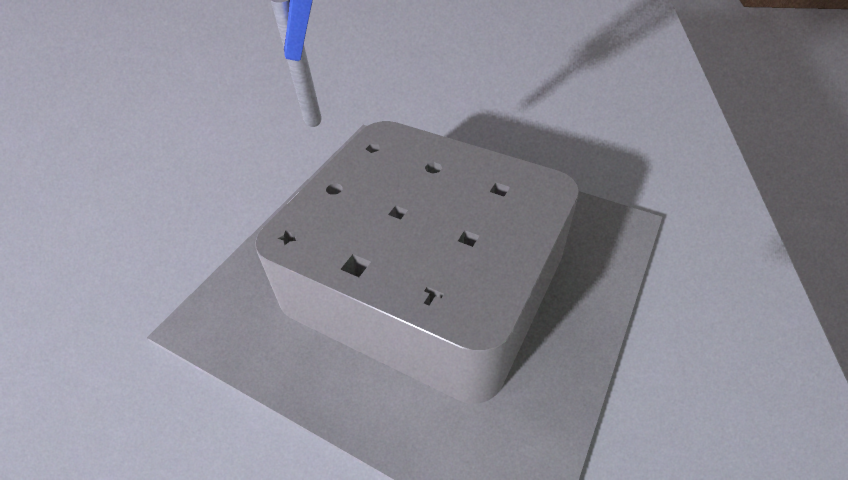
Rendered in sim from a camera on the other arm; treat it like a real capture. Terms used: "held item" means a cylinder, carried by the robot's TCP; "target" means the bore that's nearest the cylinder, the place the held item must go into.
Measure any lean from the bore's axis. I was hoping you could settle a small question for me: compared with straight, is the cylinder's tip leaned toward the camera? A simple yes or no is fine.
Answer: No
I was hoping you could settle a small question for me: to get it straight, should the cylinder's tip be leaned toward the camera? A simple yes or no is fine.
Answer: Yes
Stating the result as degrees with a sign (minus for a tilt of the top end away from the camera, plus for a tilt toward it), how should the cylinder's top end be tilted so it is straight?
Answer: -4°
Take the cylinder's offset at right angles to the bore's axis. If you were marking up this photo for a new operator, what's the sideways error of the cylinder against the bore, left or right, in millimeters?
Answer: Left, 2 mm
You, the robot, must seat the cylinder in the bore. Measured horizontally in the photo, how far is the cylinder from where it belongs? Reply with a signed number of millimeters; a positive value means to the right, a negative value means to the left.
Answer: -2 mm
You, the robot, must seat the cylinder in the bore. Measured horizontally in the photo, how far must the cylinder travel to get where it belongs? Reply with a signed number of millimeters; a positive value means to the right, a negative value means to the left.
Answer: +2 mm
